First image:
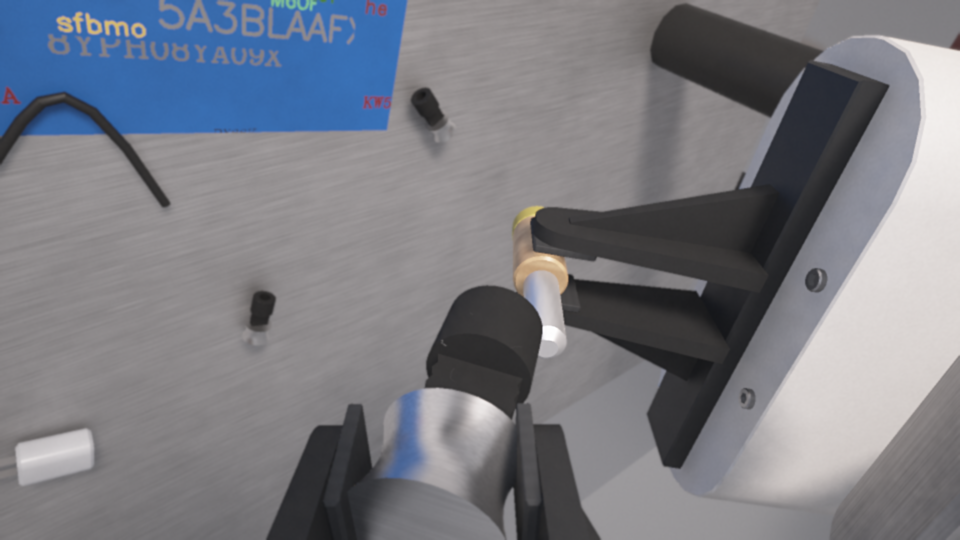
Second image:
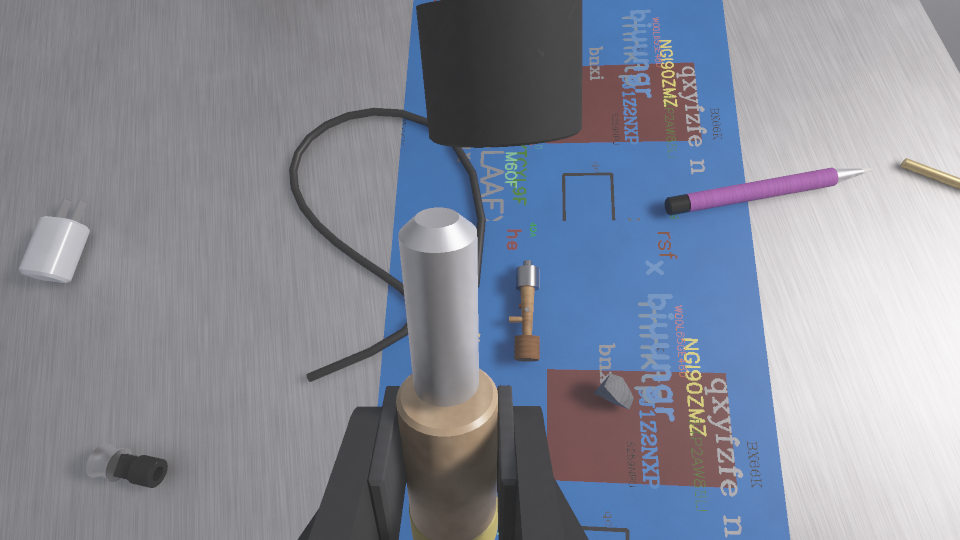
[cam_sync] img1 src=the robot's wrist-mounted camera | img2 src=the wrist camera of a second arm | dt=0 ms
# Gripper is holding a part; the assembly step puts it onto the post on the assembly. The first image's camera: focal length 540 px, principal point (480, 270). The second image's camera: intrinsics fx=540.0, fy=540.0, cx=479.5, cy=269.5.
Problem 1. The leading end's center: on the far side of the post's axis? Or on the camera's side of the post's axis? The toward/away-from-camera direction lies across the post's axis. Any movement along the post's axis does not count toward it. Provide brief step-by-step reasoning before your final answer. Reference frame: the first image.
The first image: leading end at (495, 324), post at (546, 348)
The second image: leading end at (504, 134), post at (436, 217)
Let g be the gap along the axis, d the offset away from the first image's camera, and s the offset to the right in the first image
s ≈ -9.3 mm
In the first image it looks -4.8 mm out along the axis: 0.63 g + 0.77 d + 0.05 s = -4.8
In the second image it looks 9.0 mm out along the axis: 0.89 g - 0.06 d - 0.45 s = 9.0
Solving: g = 4.8 mm, d = -9.5 mm
So: Camera's side

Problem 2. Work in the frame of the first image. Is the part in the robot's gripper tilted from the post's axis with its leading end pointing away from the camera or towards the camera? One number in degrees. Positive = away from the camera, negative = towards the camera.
-1

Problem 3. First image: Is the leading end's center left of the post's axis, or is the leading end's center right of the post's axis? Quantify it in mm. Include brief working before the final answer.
Leading end at (495, 324), post at (546, 348)
Gap along the axis ≈ 4.8 mm
Pushed straight on, it lands at (496, 309)
Its miss has a component of 49.1 px left
Scale that way ≈ 5.27 px/mm
Offset = 49.1 / 5.27 = 9.3 mm
So: Left, 9.3 mm

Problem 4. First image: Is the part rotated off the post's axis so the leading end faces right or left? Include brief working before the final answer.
Leading end at (495, 324)
30 mm back along its center line: (448, 460)
If it were straight, that would be at (489, 461)
The difference has a component of 41.6 px left
At about 7.52 px/mm, that's 41.6 / 7.52 = 5.5 mm
Its back end leans asin(5.5 / 30) = 11° that way, so its leading end points right
So: Right
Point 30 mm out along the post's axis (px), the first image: (557, 478)
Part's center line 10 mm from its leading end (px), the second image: (500, 38)
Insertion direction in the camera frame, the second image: [0.01, 0.84, 0.54]
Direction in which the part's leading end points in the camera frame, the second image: [0.07, 0.92, 0.38]
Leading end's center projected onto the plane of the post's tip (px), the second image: (504, 173)
